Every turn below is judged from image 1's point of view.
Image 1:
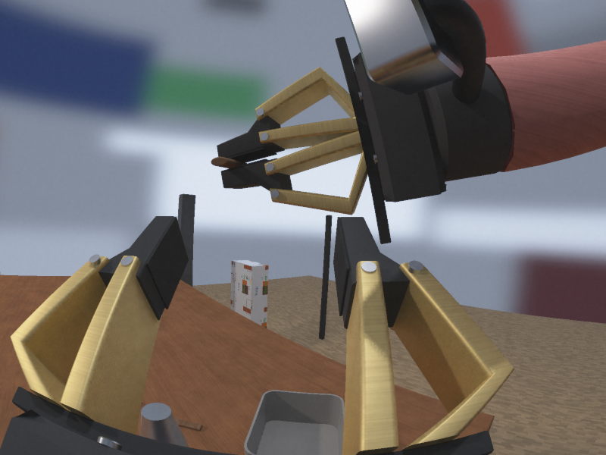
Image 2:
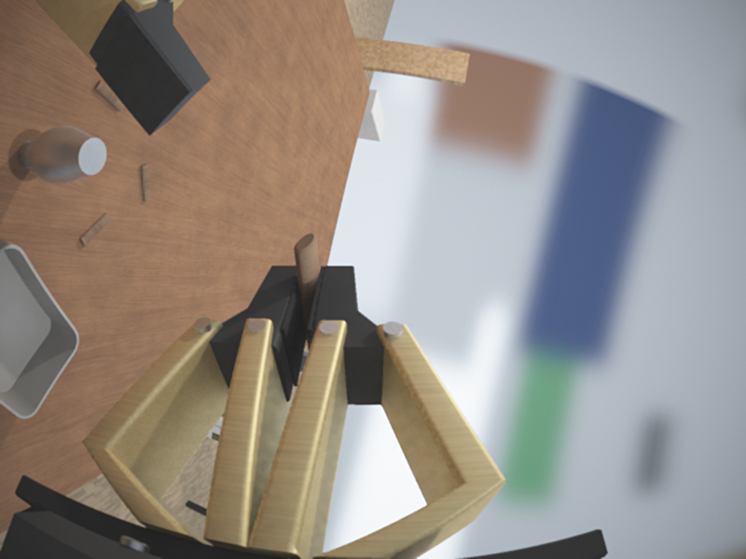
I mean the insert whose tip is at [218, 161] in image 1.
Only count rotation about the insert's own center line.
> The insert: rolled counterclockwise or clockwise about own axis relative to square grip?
clockwise
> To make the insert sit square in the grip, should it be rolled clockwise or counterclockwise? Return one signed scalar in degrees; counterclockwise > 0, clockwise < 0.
12.7
